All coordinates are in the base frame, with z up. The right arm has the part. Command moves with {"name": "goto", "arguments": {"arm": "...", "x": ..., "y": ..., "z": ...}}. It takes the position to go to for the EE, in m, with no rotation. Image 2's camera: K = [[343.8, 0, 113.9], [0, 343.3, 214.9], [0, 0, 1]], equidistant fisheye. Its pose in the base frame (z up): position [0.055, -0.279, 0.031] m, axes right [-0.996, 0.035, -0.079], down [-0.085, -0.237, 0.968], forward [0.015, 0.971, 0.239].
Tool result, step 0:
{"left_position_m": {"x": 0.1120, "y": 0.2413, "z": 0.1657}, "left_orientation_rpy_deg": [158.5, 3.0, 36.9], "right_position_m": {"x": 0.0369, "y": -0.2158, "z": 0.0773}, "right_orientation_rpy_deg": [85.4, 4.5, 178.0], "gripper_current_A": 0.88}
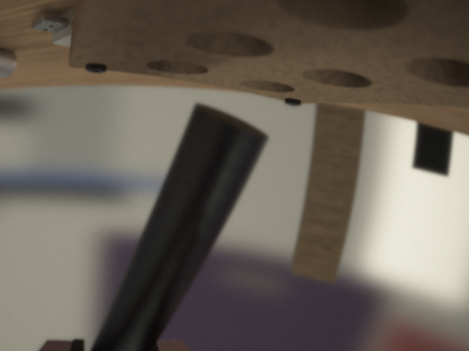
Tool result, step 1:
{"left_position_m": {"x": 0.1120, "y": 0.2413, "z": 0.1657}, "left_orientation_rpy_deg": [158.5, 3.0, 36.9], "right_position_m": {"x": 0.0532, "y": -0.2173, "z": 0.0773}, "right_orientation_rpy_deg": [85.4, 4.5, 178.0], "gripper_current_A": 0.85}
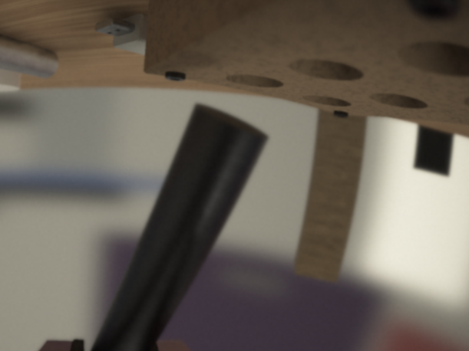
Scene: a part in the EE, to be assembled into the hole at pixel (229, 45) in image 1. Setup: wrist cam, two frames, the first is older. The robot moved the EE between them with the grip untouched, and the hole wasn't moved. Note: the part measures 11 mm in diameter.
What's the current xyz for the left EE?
{"x": 0.1120, "y": 0.2413, "z": 0.1657}
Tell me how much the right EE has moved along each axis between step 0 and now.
{"x": 0.0163, "y": -0.0015, "z": 0.0000}
